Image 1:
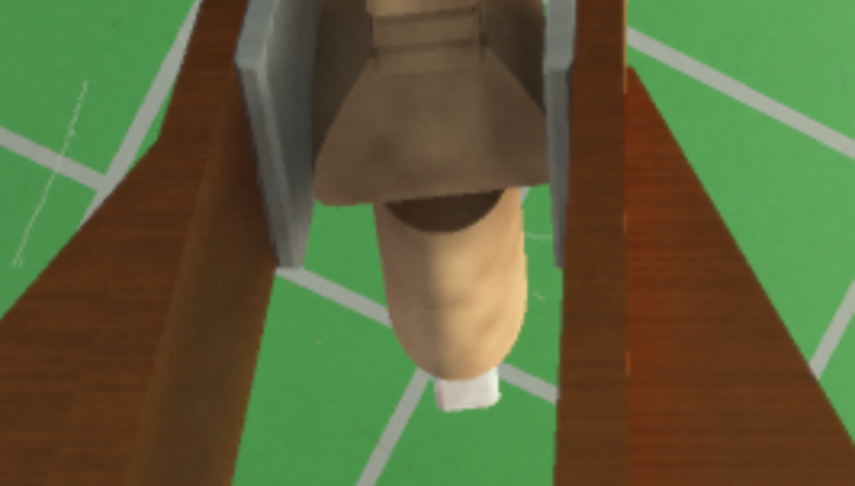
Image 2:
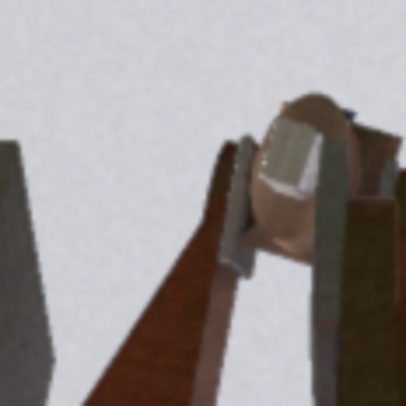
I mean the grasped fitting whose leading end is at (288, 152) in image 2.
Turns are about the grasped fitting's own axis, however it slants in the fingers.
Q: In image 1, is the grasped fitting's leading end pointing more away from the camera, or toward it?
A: Away
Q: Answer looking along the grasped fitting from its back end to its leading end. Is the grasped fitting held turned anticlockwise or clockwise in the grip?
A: Anticlockwise
